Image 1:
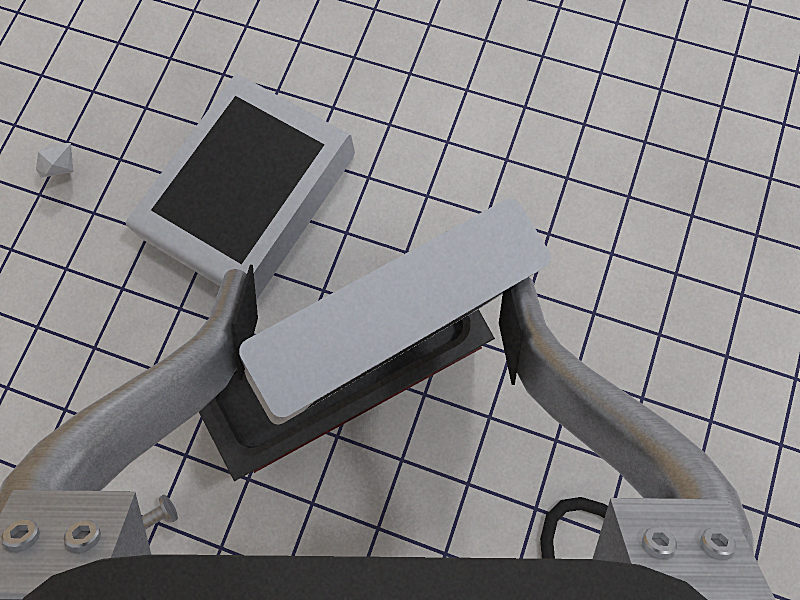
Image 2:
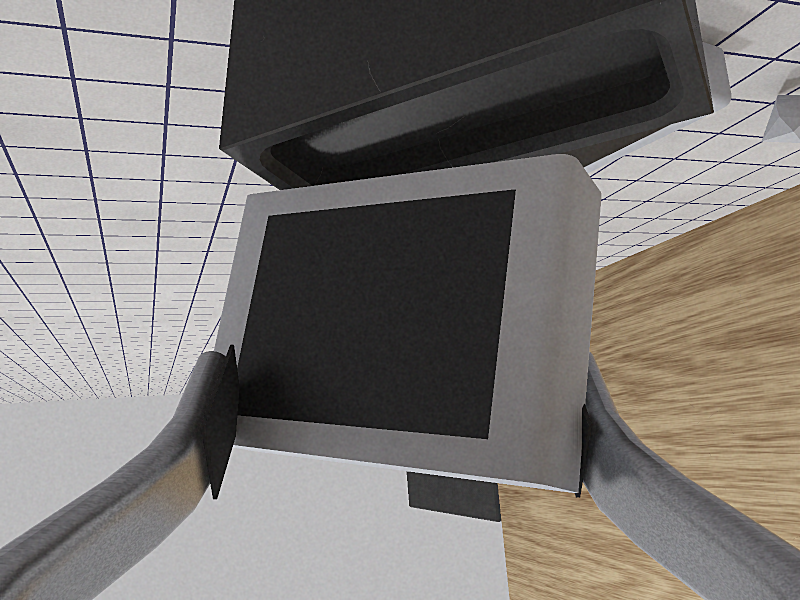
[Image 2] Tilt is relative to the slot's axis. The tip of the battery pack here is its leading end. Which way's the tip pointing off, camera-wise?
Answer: Toward the camera.

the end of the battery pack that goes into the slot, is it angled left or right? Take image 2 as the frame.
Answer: right

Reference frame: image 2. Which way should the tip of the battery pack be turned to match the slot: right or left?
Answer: Left

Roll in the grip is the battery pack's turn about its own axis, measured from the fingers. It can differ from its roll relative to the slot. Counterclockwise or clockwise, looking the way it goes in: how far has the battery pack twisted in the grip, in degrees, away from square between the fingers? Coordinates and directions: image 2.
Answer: counterclockwise, 32 degrees

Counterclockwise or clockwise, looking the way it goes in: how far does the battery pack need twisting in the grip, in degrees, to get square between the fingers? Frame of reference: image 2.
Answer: clockwise, 32 degrees

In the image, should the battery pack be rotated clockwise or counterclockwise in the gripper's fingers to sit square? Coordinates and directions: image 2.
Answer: clockwise

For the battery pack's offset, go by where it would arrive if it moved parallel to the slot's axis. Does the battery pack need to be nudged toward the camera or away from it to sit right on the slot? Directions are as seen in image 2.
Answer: Toward it

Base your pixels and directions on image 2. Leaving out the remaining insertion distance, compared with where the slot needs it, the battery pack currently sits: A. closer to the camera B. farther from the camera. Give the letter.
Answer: B

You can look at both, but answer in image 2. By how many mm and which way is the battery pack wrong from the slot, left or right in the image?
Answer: 8.5 mm left

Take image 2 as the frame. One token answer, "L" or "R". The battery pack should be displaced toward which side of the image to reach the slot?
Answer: R

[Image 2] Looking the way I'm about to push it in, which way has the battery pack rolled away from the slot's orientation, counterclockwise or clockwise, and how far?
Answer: Counterclockwise, 2°.
